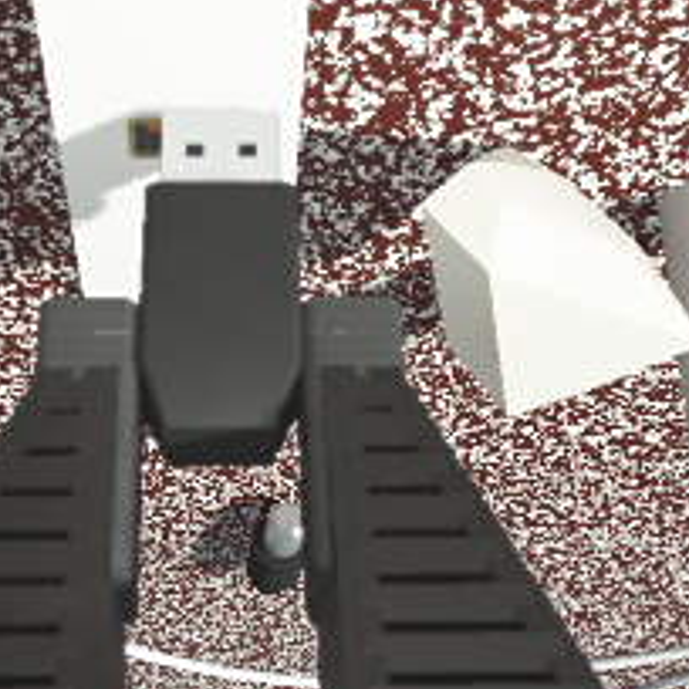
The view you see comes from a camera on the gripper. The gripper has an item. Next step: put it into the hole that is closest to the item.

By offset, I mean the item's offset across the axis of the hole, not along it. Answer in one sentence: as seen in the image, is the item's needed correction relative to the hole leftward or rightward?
Its needed correction is leftward.
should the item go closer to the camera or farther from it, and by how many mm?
farther from the camera, 4.0 mm
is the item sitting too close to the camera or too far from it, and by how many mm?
too close to the camera, 4.0 mm
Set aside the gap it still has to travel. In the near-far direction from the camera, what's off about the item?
It's too near the camera.
